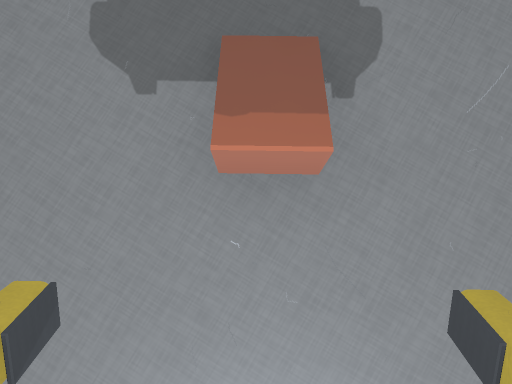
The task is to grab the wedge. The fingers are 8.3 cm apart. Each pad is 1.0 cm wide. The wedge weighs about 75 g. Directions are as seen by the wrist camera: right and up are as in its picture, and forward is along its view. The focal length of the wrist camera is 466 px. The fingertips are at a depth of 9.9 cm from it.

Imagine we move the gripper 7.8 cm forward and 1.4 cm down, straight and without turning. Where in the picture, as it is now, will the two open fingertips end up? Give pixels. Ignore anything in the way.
(145, 290) and (363, 294)

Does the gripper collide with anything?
No.
